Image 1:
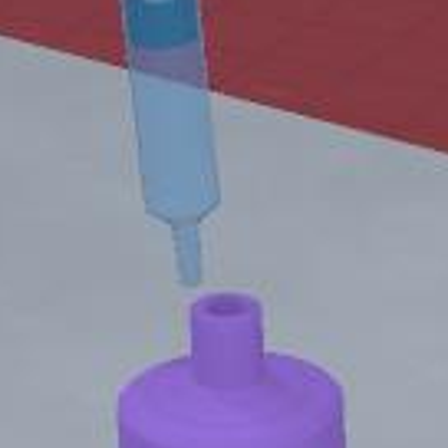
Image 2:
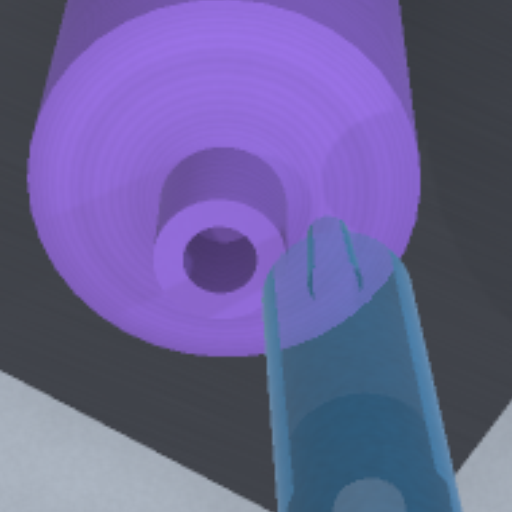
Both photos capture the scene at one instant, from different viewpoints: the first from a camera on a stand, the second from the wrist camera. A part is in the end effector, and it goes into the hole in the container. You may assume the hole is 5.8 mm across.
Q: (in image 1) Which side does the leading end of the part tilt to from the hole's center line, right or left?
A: Right
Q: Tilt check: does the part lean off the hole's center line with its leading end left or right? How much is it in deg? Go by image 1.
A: Right, 3 degrees
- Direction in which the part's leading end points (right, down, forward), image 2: [-0.07, -0.39, 0.92]
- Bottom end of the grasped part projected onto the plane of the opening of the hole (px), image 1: [191, 288]
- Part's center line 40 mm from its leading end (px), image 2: [364, 480]
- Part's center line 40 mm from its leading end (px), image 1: [162, 22]
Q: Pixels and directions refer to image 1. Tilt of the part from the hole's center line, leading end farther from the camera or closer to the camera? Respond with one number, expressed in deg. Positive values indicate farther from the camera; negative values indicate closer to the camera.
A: -2
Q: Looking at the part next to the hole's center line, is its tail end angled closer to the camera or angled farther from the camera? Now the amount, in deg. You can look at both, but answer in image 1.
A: Farther, 2 degrees
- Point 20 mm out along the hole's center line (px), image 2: [212, 382]
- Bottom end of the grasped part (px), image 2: [327, 235]
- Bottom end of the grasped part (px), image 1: [191, 283]
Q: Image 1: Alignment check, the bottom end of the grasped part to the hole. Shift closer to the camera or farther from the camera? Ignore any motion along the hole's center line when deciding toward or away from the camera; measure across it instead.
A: Closer
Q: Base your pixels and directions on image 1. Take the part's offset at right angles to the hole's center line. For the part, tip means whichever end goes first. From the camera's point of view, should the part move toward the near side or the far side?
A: Toward the near side.
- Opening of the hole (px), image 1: [225, 308]
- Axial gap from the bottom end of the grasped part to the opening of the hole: 1 mm
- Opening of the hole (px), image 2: [220, 260]
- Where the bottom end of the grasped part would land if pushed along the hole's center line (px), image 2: [327, 230]
